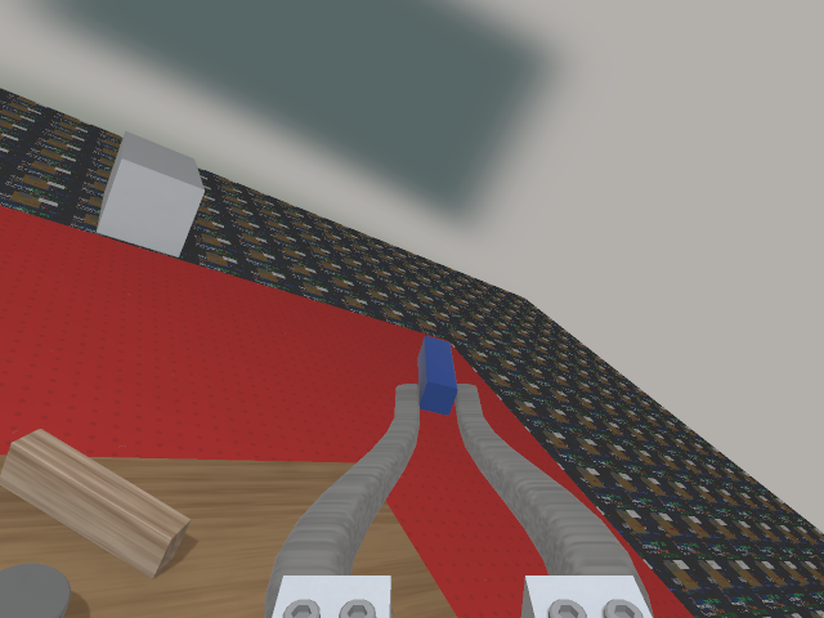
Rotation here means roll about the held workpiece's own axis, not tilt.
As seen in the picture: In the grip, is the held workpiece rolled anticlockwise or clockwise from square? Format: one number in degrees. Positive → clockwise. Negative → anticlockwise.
16

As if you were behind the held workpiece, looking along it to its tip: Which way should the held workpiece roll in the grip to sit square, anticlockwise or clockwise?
Anticlockwise

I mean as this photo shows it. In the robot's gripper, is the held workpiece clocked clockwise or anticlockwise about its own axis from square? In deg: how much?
Clockwise, 16°
